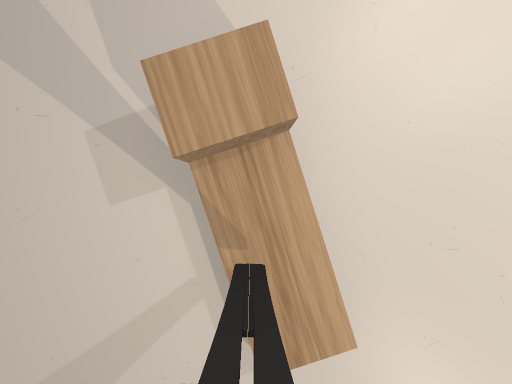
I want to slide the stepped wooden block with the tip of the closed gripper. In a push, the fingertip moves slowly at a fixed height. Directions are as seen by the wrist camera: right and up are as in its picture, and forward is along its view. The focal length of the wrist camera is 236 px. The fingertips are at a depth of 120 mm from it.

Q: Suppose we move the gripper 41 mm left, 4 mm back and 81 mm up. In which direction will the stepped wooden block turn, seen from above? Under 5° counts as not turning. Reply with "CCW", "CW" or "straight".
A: CW

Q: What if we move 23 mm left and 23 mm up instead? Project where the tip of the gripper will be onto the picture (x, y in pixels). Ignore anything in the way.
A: (203, 221)
